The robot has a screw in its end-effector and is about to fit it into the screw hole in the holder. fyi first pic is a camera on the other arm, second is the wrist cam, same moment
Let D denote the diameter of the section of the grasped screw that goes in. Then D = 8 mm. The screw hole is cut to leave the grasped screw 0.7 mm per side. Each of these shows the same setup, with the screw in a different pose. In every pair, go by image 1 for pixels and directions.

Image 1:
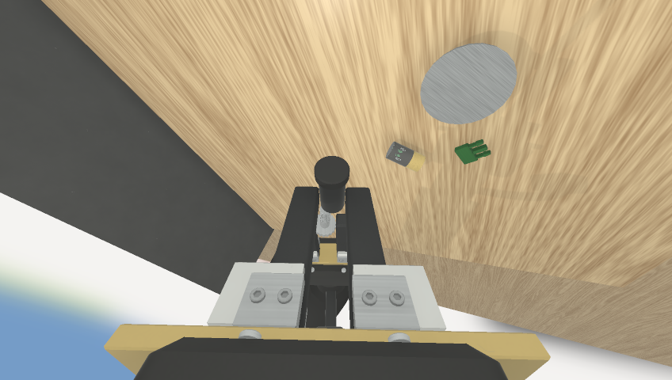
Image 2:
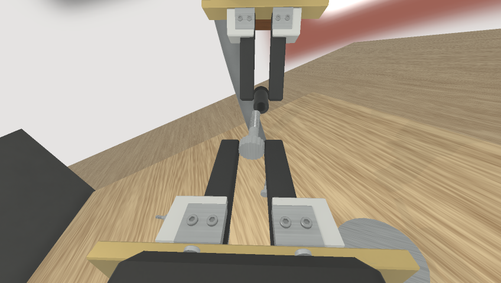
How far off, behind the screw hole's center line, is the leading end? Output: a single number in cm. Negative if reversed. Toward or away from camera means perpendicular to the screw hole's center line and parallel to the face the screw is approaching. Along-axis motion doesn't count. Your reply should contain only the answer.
0.17
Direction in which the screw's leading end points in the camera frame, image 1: [0.05, -0.40, -0.92]

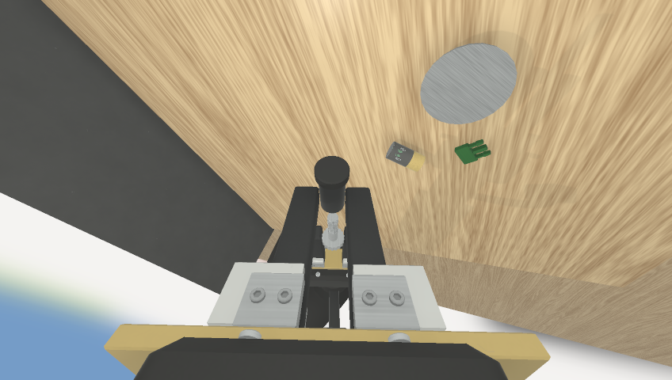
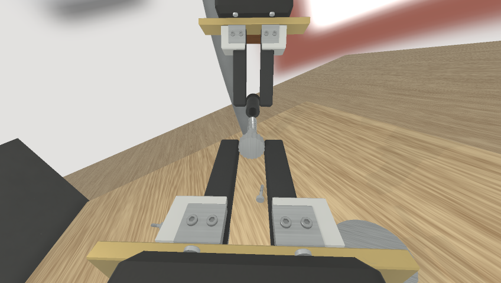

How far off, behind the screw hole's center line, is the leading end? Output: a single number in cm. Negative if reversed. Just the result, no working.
0.00
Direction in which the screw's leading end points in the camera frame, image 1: [0.00, -0.54, -0.84]

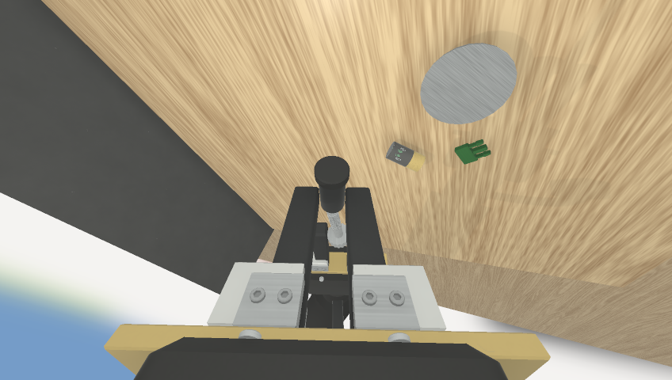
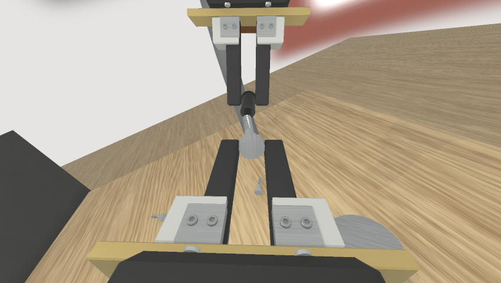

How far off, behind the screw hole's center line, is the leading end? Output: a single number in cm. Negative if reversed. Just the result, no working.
0.01
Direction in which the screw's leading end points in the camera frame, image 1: [-0.13, -0.55, -0.83]

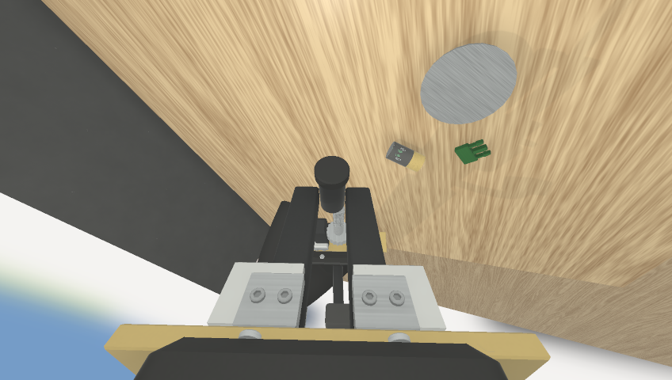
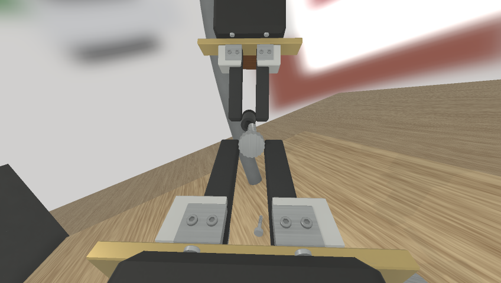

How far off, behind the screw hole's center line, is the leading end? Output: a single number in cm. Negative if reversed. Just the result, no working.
-0.02
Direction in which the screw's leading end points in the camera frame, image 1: [-0.01, -0.54, -0.84]

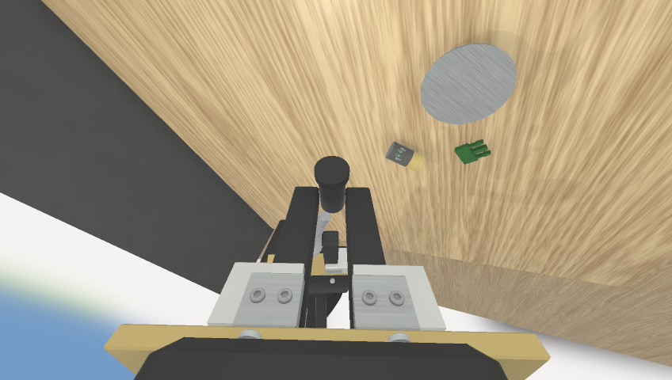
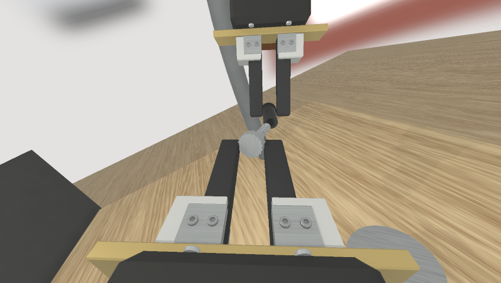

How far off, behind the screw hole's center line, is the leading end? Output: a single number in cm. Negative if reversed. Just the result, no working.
-0.20
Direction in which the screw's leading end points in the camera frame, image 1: [0.31, -0.65, -0.70]
